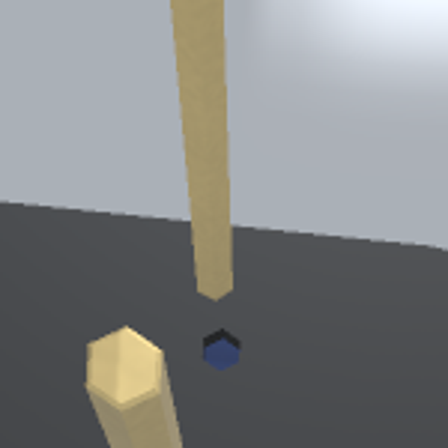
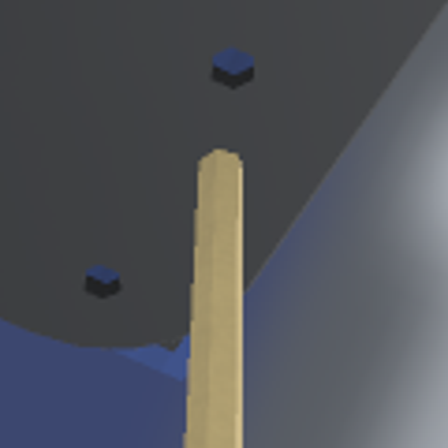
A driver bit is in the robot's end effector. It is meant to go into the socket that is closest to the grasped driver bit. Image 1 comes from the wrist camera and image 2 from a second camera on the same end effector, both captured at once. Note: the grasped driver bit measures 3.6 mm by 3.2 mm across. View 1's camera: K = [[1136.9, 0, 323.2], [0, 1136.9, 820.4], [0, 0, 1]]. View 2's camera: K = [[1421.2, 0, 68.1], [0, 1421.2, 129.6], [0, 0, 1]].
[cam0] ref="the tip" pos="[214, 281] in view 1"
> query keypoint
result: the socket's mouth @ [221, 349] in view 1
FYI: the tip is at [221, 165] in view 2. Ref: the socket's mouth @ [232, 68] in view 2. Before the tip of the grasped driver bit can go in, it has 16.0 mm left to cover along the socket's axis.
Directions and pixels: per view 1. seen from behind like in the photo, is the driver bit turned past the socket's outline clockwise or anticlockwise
anticlockwise

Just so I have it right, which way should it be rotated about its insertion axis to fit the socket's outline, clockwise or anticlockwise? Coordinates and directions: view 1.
Clockwise

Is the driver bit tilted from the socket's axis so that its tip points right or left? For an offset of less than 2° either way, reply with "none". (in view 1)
none

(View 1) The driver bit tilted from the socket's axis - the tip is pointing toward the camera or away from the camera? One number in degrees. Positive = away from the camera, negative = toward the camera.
-3

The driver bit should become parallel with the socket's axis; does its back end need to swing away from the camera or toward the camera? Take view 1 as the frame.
toward

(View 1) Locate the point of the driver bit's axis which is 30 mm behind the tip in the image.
[199, 48]

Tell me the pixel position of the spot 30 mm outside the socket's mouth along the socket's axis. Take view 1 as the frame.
[209, 198]

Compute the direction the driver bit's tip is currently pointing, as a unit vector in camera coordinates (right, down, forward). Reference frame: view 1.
[-0.06, 0.03, 1.00]

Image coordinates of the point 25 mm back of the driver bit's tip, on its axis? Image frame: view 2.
[215, 385]

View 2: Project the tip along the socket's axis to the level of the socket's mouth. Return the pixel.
[231, 66]

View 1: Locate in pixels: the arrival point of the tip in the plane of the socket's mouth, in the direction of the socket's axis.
[220, 351]

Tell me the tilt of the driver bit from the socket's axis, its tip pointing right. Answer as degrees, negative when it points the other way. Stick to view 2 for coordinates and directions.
-2

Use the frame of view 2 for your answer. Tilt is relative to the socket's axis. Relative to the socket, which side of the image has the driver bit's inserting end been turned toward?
Left

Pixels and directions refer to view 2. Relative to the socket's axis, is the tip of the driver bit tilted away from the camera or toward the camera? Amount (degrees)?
toward, 1°

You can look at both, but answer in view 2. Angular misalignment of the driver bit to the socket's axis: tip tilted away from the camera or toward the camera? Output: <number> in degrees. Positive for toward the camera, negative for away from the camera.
+1
